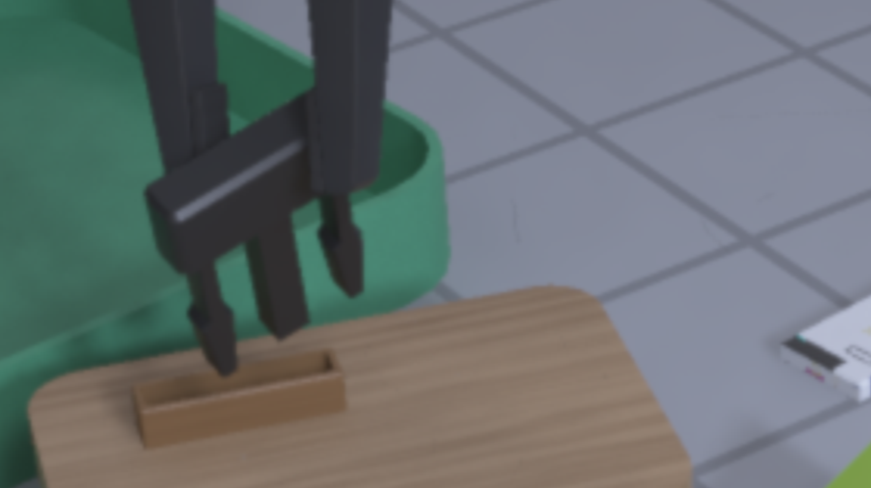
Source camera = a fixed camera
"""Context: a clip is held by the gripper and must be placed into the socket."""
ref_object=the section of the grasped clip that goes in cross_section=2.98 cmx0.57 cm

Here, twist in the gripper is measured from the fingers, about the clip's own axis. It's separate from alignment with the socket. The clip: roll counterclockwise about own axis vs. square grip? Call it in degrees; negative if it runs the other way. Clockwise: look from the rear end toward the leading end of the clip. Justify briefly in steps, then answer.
Across its leading end, its midline runs from (213,368) to (355,279)
Square in the fingers, that would run from (255,392) to (313,256)
So it's rolled about 36° clockwise
Final answer: -36
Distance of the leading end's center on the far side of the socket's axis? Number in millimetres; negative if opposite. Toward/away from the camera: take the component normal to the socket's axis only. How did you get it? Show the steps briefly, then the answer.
Leading end at (285,323), socket at (237,378)
Gap along the axis ≈ 13.9 mm
Pushed straight in, it lands at (292,397)
Its miss has a component of 25.4 px towards the camera
Scale that way ≈ 3.38 px/mm
Offset = 25.4 / 3.38 = 7.5 mm
Final answer: -7.5
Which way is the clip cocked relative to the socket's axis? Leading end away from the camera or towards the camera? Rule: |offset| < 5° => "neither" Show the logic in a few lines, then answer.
If it were straight, the clip would be seen about 58° from end-on
It's seen about 36° from end-on
Its rear end leans 58 - 36 = 22° towards the camera, so its leading end points away from the camera
Final answer: away
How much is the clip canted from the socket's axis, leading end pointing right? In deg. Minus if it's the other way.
+3
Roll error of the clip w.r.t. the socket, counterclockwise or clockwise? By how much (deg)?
21° counterclockwise
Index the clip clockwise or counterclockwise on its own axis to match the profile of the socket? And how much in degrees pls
21° clockwise
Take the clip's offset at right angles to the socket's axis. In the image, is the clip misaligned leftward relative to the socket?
No
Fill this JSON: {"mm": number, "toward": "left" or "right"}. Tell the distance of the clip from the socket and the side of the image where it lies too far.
{"mm": 8.4, "toward": "right"}
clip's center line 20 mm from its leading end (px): (270,246)
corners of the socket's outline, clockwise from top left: (138,386), (326,350), (335,370), (145,406)
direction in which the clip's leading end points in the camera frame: [0.00, 0.60, 0.80]
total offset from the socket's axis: 11.2 mm
